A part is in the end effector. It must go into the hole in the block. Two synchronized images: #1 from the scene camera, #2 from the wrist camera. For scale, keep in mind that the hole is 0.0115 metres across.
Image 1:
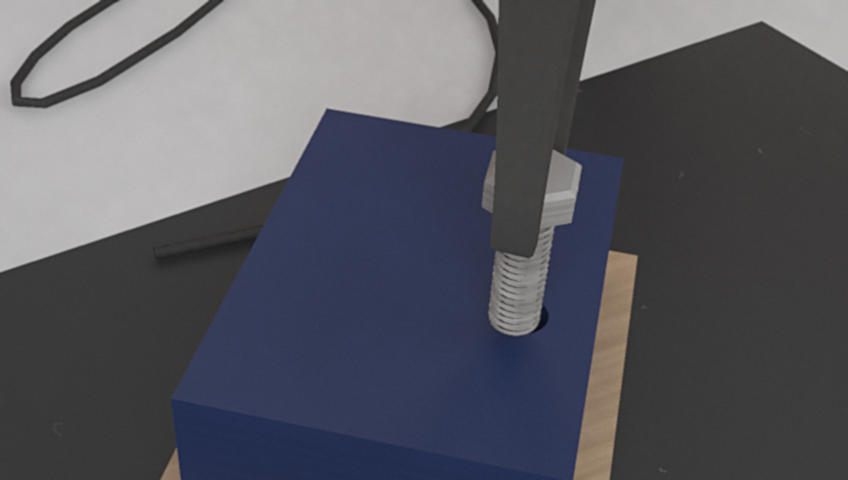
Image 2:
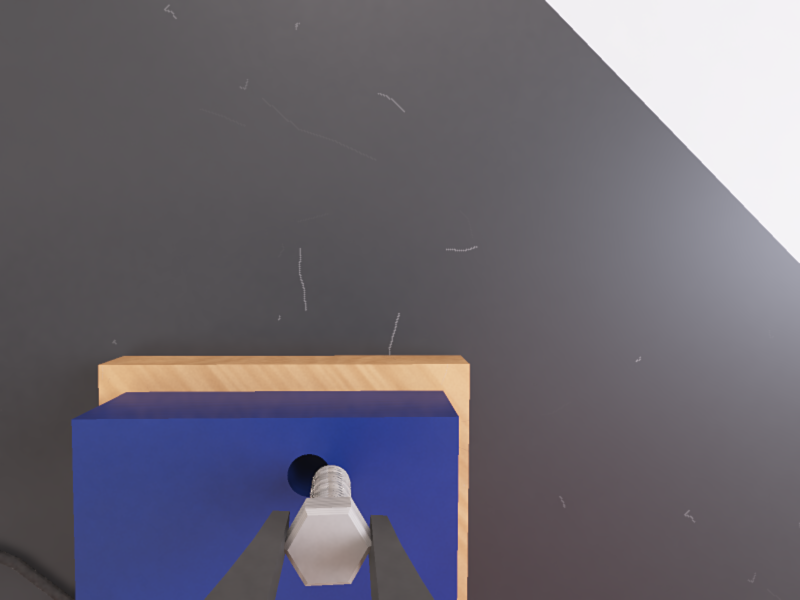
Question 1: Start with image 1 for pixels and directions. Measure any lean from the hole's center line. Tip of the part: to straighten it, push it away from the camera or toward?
Toward
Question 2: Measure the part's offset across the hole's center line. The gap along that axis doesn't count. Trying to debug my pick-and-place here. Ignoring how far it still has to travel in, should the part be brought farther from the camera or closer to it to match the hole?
Farther
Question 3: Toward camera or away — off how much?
6.0 mm toward the camera.
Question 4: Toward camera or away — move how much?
6.0 mm away from the camera.
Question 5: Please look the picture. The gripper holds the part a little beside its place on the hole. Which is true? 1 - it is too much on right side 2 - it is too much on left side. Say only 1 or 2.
2
